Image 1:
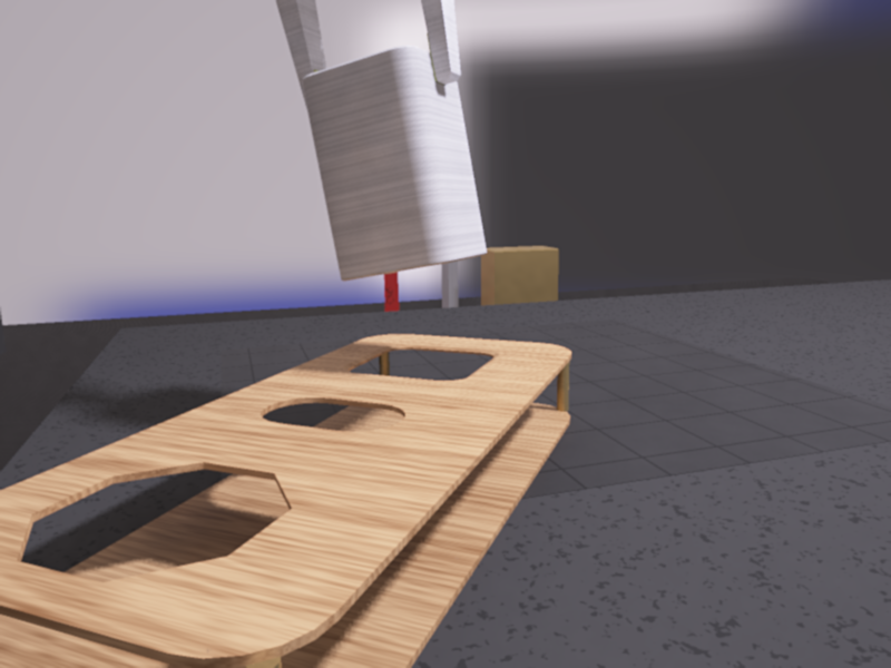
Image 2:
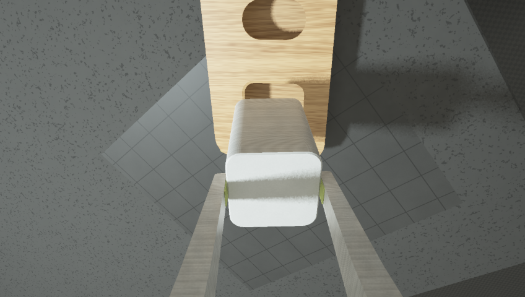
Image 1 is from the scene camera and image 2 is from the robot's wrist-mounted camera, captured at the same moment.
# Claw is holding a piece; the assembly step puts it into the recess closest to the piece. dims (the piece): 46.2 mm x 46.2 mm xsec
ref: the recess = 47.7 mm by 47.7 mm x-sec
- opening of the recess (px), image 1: [423, 360]
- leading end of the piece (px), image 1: [416, 267]
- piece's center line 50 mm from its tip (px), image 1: [391, 135]
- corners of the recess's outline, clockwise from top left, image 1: [340, 370], [394, 344], [499, 351], [459, 381]
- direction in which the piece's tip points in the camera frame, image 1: [0.18, 0.98, 0.12]
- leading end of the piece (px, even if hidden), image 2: [268, 129]
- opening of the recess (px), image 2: [273, 112]
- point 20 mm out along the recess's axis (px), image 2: [270, 122]
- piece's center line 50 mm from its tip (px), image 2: [271, 167]
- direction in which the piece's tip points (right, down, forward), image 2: [-0.02, -0.49, 0.87]
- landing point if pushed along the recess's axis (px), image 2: [275, 110]
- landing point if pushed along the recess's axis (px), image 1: [418, 361]

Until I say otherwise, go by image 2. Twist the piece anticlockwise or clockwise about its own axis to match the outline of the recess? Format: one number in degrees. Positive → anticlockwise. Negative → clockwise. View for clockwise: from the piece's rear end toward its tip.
+1

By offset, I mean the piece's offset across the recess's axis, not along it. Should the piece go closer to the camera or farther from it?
Farther

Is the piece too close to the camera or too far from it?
Too close

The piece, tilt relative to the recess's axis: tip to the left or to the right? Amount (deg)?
left, 10 deg

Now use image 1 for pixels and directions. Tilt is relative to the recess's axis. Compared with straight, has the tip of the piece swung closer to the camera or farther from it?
closer
